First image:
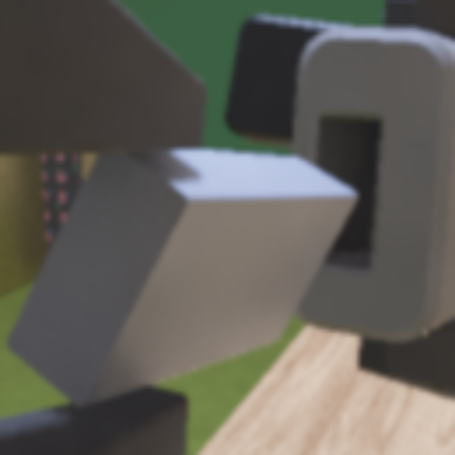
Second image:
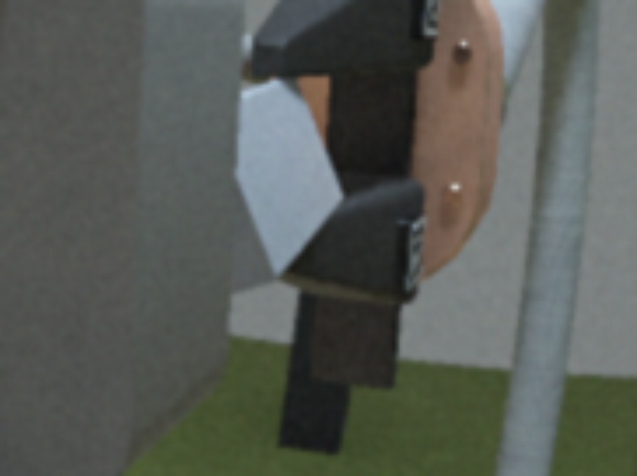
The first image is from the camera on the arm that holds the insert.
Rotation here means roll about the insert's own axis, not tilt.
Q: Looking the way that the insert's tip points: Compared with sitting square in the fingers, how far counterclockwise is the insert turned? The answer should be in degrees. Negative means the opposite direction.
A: -25
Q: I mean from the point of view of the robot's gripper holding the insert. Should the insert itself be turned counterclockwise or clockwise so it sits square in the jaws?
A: Counterclockwise
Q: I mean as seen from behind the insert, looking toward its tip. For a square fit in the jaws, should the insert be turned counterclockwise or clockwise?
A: Counterclockwise
